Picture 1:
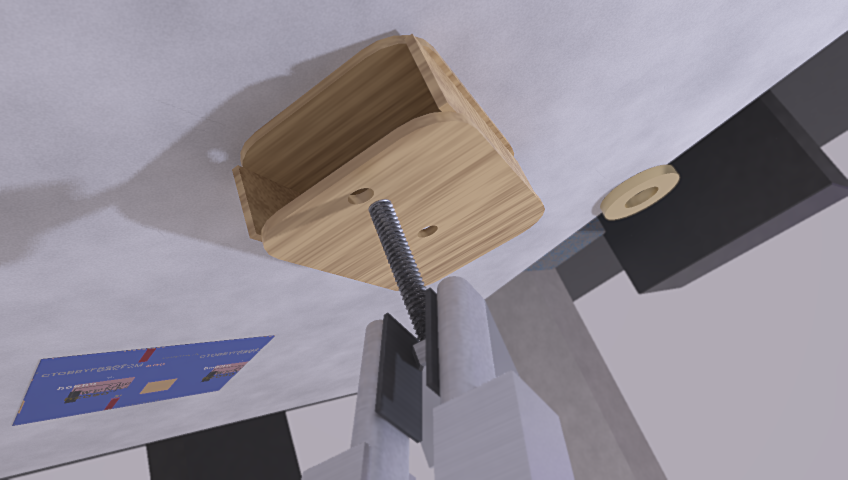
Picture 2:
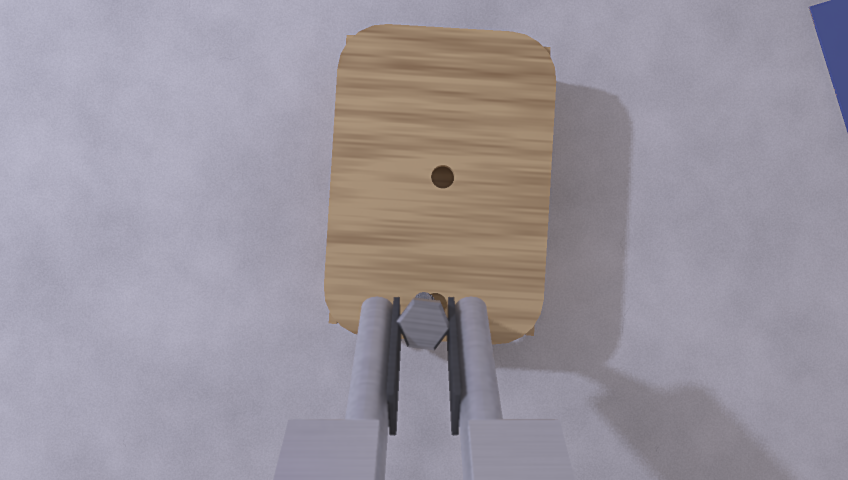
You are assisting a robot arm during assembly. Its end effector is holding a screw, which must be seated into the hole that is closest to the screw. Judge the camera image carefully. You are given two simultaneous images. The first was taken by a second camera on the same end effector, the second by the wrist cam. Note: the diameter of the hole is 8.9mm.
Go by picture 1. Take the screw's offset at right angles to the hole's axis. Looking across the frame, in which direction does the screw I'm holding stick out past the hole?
To the right.

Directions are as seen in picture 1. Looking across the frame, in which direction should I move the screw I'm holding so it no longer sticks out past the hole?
To the left.
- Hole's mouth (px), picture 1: (361, 196)
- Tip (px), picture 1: (379, 205)
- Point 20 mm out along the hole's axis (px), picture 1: (381, 249)
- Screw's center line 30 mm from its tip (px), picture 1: (412, 288)
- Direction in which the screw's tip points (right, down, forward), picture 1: [-0.36, -0.84, 0.40]
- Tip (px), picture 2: (424, 302)
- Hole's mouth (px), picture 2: (435, 304)
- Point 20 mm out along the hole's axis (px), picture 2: (436, 311)
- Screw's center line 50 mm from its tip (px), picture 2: (424, 323)
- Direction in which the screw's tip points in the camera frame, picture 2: [0.00, 0.01, 1.00]
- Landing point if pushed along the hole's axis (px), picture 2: (424, 300)
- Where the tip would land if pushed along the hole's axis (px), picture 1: (373, 190)
